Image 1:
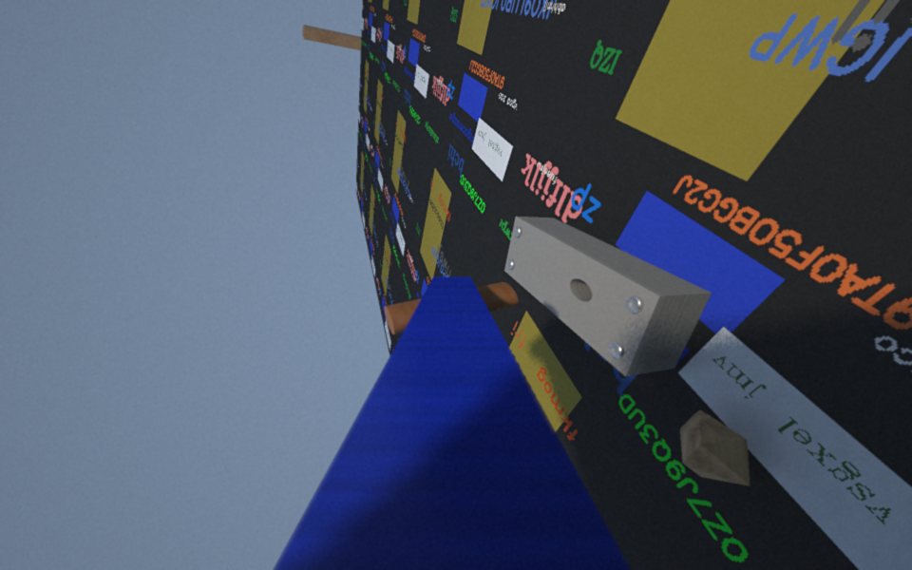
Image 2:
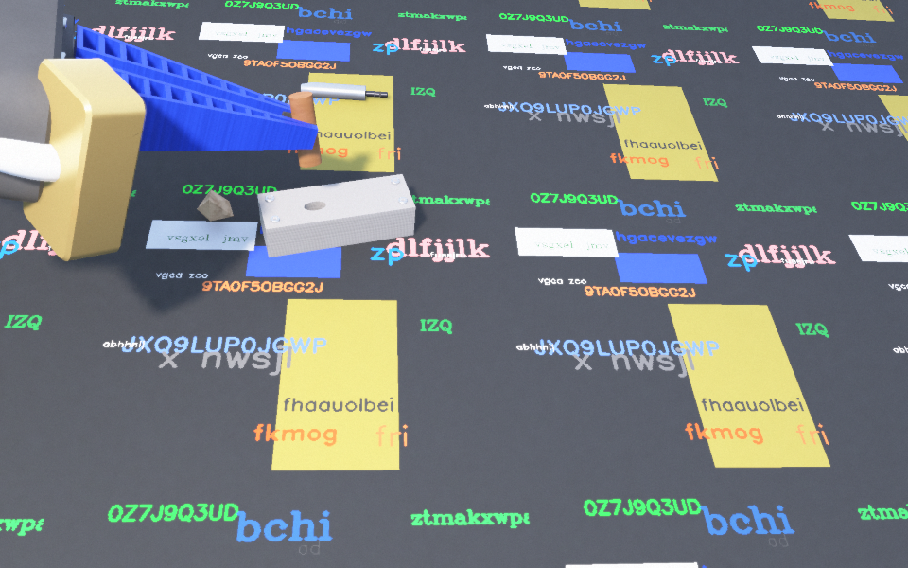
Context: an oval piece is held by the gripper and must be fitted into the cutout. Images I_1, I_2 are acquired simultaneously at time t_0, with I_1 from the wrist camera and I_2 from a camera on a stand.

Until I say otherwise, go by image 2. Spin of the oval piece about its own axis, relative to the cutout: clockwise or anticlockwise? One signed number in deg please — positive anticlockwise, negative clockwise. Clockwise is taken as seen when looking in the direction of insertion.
0

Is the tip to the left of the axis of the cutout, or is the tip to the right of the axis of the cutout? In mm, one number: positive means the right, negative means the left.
-1.1

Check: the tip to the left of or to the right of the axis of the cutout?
Left

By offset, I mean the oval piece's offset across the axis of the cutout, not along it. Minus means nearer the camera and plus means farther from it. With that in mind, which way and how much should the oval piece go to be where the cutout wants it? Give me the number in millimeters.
+0.8 mm

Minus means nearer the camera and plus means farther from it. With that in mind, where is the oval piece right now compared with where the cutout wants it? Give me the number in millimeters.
-0.8 mm

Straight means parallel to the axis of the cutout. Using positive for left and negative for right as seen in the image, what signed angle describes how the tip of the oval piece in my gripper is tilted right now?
-5°

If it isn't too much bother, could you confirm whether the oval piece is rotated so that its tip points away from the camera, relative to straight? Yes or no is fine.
No

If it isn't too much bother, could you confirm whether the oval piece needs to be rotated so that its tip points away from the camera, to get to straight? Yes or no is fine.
Yes
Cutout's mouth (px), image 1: (580, 289)
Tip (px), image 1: (508, 293)
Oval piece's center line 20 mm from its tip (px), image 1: (448, 306)
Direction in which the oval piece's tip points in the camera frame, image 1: [0.92, -0.18, 0.34]
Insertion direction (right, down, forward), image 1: [0.94, -0.03, 0.35]
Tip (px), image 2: (310, 163)
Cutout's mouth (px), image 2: (315, 205)
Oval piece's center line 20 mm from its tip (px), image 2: (305, 128)
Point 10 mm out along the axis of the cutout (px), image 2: (314, 191)
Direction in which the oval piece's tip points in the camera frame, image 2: [0.02, 0.75, 0.66]
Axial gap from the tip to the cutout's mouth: 29.2 mm
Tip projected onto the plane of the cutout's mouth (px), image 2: (312, 207)
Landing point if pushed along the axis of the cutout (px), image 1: (583, 290)

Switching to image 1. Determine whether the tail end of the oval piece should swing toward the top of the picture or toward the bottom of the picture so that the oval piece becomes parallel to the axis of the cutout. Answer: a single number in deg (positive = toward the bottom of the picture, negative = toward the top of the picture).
-9

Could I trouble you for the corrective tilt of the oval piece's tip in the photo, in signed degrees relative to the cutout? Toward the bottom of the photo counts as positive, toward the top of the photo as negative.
+9°
